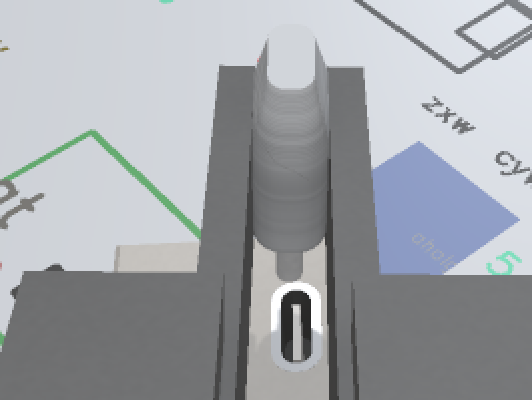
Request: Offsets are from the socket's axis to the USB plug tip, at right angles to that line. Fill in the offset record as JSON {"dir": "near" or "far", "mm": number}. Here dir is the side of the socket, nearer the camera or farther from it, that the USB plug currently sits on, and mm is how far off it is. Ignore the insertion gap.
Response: {"dir": "far", "mm": 3.5}

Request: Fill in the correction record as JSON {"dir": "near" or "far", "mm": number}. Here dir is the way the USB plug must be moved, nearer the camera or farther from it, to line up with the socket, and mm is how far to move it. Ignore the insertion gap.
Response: {"dir": "near", "mm": 3.5}

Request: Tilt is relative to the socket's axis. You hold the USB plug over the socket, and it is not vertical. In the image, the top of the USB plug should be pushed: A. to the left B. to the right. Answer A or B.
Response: A

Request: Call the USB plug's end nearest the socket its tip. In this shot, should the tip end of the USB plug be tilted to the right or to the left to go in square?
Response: It should be tilted to the right.

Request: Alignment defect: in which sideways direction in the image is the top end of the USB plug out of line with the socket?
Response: Right

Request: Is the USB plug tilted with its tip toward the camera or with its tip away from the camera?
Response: It's tilted 3.7° with its tip away from the camera.

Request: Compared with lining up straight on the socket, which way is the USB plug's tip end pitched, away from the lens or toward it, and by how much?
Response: Away from the lens, 3.7°

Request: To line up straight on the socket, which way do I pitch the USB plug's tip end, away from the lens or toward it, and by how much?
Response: Toward the lens, 3.7°
